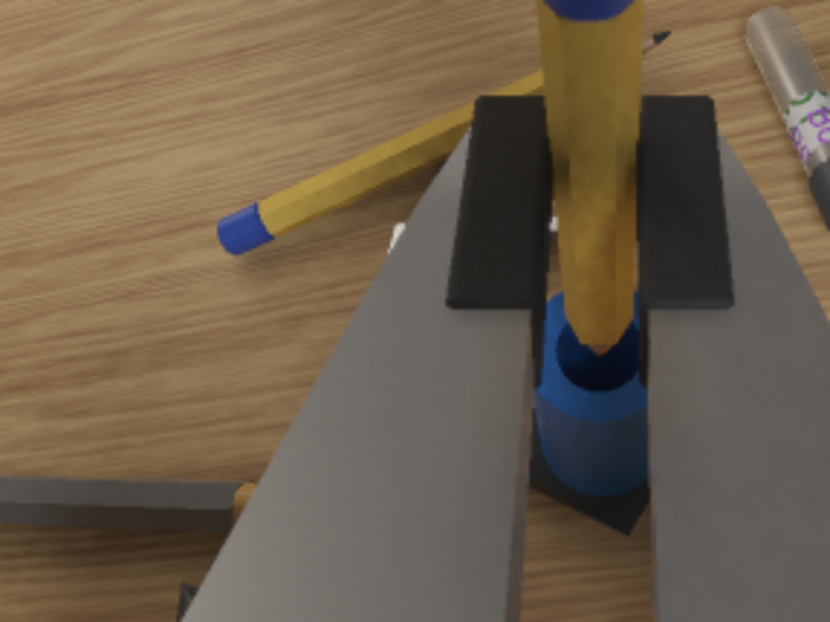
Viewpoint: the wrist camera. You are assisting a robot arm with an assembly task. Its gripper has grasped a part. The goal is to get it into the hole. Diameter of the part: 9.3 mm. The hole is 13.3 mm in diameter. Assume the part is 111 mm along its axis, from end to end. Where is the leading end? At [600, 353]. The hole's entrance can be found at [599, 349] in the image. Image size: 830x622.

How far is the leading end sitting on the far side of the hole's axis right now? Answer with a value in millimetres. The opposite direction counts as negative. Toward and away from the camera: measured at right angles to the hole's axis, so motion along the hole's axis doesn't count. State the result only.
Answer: -2.8

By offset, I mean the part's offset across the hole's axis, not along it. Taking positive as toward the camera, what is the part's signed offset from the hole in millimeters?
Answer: +2.8 mm

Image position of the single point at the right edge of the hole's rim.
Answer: [643, 348]

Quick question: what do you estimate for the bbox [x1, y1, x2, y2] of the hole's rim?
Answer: [556, 308, 643, 392]

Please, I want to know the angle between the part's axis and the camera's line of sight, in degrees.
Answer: 18 degrees

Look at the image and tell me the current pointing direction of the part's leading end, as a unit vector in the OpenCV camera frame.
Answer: [0.00, 0.42, 0.91]

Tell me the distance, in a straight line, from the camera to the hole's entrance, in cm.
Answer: 22.4 cm

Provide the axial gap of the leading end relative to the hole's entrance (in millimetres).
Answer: 6.9 mm

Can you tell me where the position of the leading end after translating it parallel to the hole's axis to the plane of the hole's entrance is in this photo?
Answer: [600, 367]

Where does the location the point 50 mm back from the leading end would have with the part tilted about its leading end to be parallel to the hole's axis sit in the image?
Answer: [596, 217]

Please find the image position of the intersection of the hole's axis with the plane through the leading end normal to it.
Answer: [599, 335]

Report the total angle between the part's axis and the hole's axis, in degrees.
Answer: 0 degrees
